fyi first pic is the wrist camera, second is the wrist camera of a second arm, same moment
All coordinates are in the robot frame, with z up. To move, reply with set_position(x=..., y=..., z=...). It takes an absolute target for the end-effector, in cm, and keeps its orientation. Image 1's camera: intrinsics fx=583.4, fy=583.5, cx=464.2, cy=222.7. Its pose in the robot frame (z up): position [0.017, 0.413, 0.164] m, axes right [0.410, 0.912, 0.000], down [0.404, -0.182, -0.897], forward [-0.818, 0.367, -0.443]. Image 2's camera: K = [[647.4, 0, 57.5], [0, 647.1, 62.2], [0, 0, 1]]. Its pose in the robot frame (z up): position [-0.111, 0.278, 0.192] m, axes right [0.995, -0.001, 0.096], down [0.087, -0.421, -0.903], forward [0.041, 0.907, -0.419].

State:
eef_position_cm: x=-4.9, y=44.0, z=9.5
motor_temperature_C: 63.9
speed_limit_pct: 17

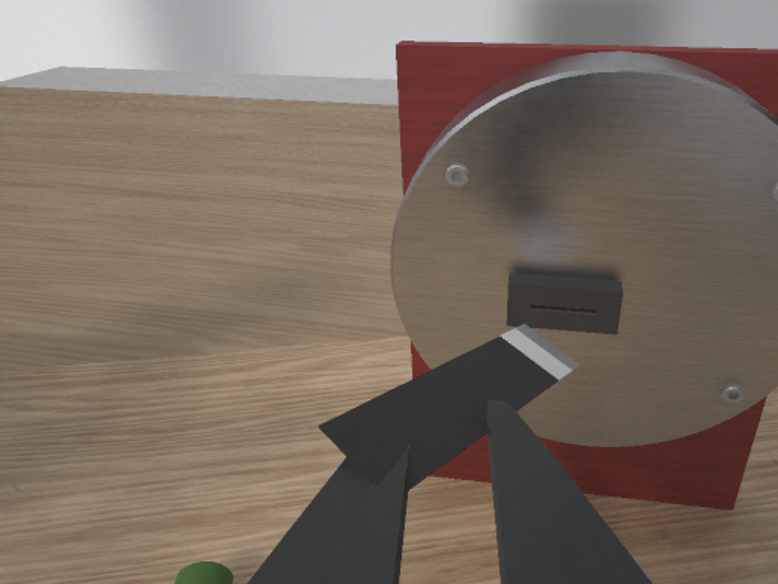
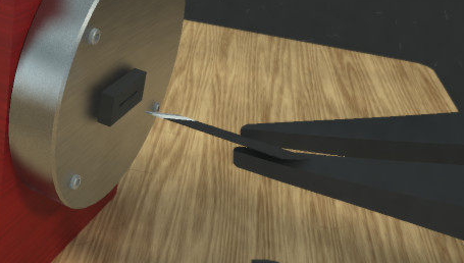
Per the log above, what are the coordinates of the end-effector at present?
x=-4.9, y=44.0, z=9.5
